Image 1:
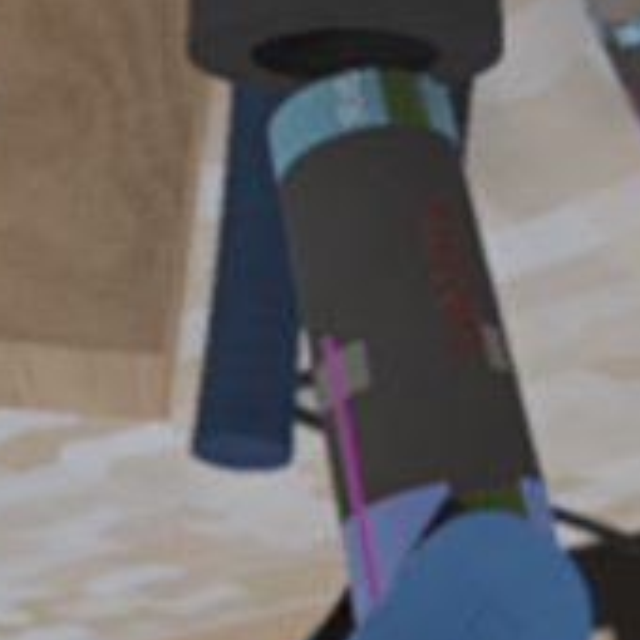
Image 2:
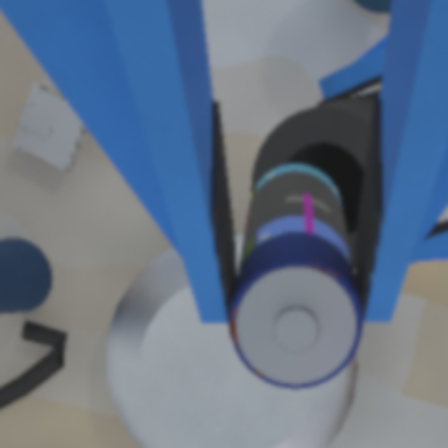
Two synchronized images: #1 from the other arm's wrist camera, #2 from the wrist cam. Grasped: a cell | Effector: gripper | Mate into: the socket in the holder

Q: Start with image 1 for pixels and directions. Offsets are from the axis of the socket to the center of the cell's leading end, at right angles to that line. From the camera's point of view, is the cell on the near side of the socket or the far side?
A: The far side.
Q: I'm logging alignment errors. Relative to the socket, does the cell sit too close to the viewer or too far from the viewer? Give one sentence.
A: It sits too far from the viewer.
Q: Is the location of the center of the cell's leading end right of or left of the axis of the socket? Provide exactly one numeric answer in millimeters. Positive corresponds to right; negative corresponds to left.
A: 1
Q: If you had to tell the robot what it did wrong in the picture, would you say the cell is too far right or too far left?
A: I'd say it's too far right.
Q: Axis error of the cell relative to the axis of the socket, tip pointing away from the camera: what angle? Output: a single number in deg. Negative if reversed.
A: 18.0
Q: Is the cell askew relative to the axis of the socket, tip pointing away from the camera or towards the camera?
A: Away
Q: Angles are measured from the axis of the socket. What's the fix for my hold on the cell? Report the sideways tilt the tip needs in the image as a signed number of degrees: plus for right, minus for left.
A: 10.1°
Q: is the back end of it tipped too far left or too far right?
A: right
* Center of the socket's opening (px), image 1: (345, 56)
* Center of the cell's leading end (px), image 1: (358, 118)
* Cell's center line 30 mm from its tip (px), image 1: (418, 395)
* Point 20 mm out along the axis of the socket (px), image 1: (346, 259)
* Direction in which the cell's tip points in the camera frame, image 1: [-0.18, -0.86, 0.48]
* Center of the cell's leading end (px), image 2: (294, 214)
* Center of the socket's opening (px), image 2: (323, 194)
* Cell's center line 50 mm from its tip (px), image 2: (295, 293)
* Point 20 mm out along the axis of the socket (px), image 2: (287, 212)
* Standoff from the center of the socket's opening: 5 mm
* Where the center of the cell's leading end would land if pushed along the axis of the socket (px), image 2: (303, 209)
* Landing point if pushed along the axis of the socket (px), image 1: (357, 70)
